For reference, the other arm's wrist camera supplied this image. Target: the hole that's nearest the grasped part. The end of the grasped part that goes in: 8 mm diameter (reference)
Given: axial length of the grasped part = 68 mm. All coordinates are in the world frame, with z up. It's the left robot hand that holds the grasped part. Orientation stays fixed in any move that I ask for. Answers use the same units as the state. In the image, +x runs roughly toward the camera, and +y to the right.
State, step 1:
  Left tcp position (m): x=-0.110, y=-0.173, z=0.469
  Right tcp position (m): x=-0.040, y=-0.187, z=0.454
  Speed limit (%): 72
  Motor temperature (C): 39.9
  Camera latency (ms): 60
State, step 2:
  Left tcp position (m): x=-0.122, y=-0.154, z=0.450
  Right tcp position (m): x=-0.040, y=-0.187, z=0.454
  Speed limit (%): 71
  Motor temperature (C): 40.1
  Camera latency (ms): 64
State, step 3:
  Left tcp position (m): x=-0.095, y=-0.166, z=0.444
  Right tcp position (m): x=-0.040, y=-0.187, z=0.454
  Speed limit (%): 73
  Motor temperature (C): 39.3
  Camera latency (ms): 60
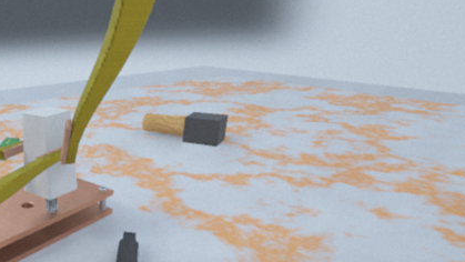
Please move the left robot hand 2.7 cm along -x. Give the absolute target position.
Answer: x=-0.122, y=-0.166, z=0.444
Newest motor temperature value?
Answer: 39.3 C
